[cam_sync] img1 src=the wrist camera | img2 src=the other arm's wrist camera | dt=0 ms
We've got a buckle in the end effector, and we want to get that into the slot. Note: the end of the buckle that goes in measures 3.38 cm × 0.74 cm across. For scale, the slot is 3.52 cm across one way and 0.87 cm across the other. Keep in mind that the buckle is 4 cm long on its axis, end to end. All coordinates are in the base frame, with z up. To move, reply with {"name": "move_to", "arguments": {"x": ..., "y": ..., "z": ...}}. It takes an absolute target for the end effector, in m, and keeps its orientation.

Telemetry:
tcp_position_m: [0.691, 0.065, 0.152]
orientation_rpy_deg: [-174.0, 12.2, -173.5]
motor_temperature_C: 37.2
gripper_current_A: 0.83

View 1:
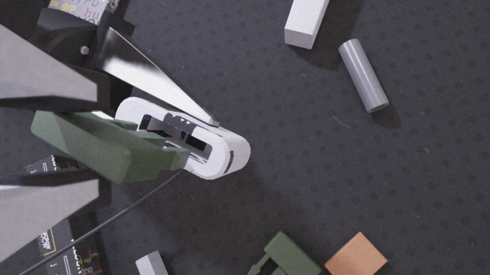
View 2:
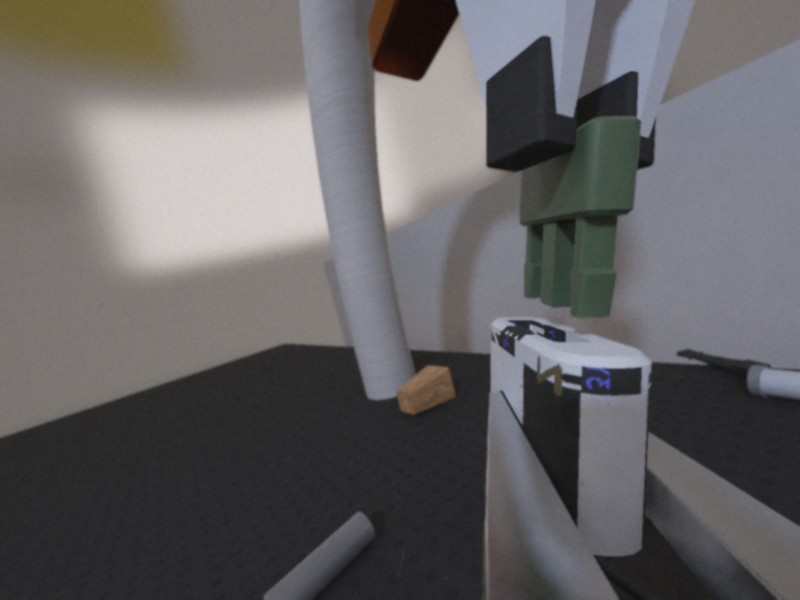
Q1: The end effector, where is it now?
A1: [0.691, 0.065, 0.152]
